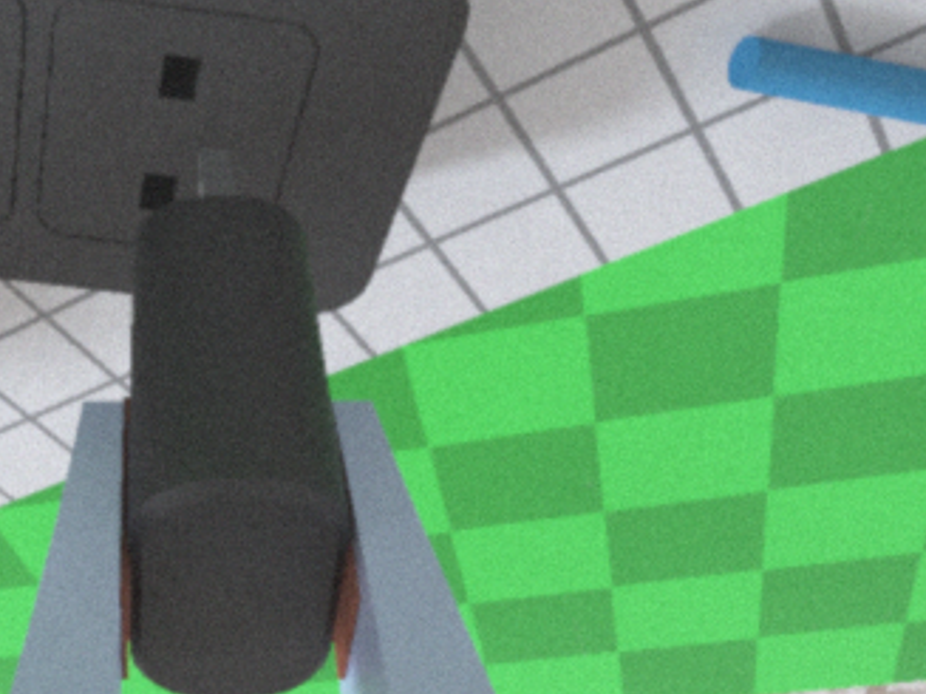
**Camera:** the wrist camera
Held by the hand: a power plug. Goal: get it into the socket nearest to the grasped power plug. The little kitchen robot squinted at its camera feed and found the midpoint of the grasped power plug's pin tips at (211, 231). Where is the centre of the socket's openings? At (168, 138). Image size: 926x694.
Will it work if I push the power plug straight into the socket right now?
Not yet. Tilt the power plug's rear end 2 degrees to the left and 5 degrees away from the viewer, pivoting on its tip. Roll it 7 degrees clockwise, as seen from its rear end. Move the power plug 6.5 mm to the left and 2.2 mm toward the viewer. Then push it straight in.
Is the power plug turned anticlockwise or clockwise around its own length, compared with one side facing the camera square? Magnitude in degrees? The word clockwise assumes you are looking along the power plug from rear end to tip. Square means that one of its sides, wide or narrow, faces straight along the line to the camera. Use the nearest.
5 degrees clockwise
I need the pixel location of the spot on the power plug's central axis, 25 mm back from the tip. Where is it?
(219, 358)
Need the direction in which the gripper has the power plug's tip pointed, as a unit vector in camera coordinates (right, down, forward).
[0.00, -0.66, 0.76]
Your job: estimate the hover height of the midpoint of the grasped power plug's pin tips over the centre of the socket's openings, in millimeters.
17.1
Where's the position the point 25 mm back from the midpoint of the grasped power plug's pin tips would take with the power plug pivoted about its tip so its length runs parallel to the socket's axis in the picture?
(210, 371)
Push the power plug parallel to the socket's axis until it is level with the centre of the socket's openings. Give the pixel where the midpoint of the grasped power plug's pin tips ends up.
(212, 150)
